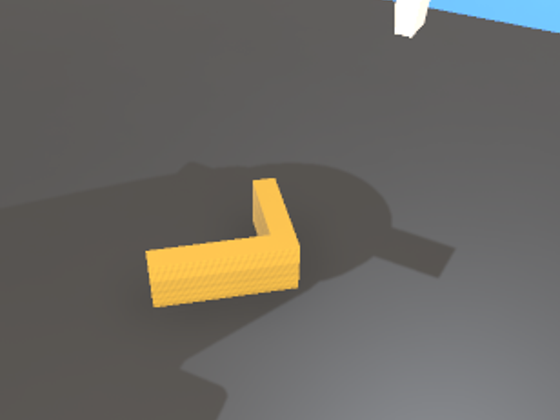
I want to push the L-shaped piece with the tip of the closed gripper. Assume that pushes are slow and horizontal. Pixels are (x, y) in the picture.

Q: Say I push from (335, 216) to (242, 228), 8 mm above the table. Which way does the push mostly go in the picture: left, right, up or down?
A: left

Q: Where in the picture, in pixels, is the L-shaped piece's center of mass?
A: (243, 252)

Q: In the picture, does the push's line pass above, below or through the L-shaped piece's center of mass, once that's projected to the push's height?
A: Above it

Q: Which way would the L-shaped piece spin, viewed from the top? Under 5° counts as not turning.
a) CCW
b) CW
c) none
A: a
